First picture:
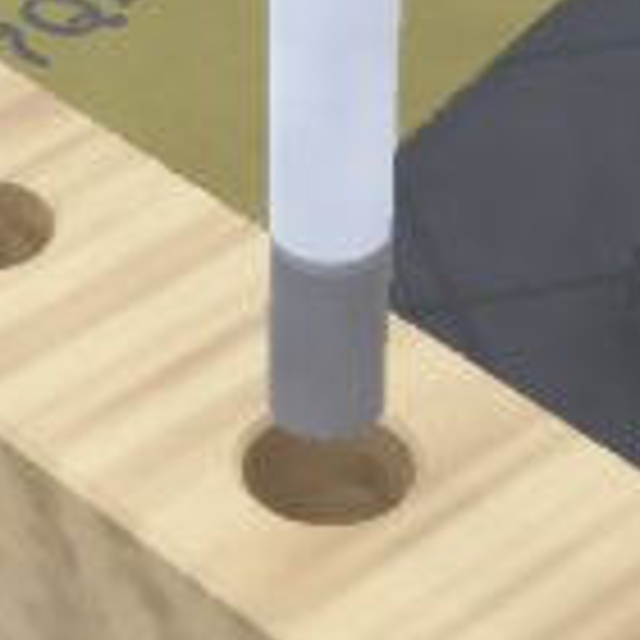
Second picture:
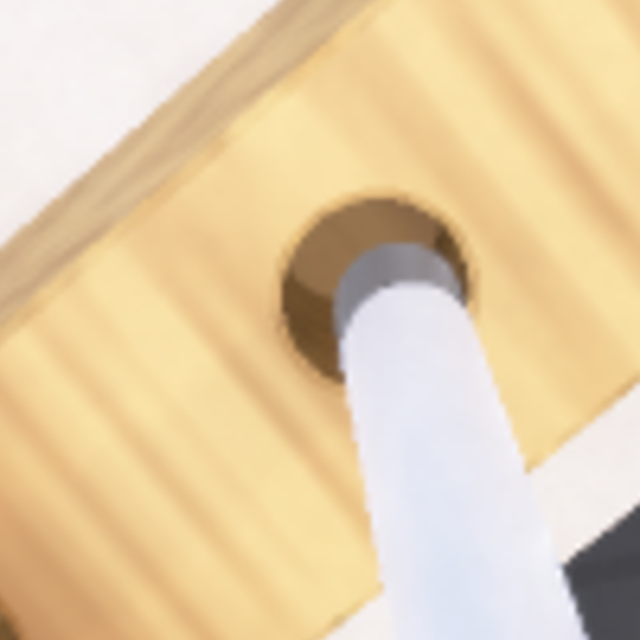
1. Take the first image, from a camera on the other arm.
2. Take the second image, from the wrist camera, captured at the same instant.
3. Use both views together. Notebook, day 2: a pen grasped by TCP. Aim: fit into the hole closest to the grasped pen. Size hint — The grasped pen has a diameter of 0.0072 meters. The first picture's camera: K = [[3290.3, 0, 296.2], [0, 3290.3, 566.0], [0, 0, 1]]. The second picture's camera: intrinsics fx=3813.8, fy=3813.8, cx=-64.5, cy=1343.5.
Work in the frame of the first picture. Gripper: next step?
It's lined up and straight, so guide it straight in.
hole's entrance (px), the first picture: (328, 460)
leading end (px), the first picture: (326, 414)
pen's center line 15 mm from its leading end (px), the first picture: (330, 218)
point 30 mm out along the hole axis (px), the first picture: (336, 54)
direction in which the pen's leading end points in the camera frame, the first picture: [-0.01, 0.73, 0.68]
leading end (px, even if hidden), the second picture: (396, 303)
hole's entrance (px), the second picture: (375, 296)
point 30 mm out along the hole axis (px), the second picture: (401, 400)
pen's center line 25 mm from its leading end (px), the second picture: (420, 390)
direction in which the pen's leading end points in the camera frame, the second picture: [0.06, -0.42, 0.90]
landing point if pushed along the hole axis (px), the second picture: (394, 294)
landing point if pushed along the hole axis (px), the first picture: (325, 449)
